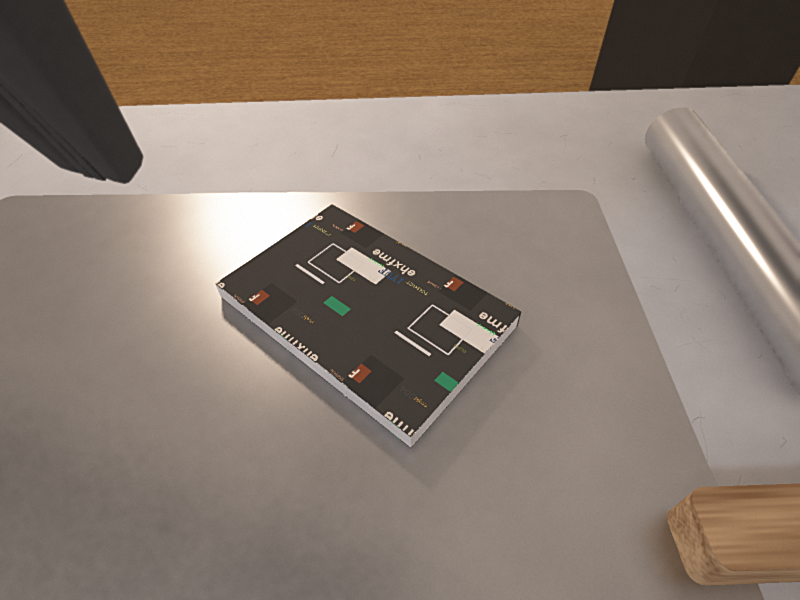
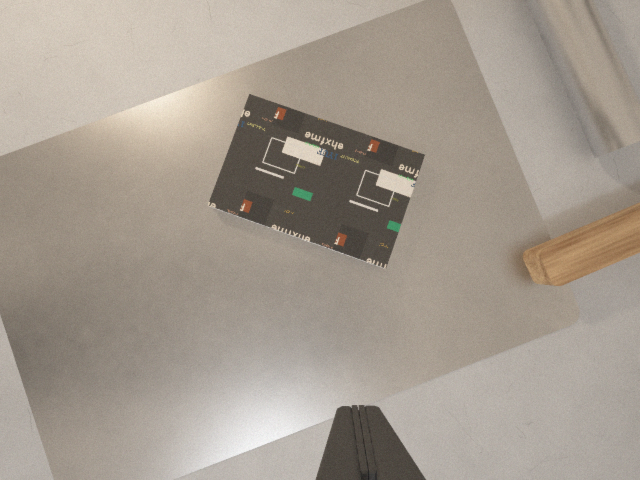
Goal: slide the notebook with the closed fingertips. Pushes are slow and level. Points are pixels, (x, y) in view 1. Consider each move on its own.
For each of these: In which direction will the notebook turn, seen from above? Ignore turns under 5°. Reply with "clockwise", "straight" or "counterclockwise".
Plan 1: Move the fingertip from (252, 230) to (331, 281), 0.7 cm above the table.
straight
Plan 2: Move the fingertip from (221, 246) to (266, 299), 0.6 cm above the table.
counterclockwise
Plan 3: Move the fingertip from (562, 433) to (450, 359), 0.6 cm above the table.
straight
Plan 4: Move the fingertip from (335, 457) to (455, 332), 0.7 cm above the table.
counterclockwise
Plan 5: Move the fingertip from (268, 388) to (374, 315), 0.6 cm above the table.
counterclockwise
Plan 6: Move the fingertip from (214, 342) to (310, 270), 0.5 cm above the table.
clockwise
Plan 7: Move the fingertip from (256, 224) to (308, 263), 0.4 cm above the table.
straight
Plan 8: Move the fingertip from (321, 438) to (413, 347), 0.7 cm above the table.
counterclockwise
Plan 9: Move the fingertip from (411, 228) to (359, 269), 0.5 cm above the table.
counterclockwise
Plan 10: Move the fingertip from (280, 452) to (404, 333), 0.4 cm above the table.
counterclockwise
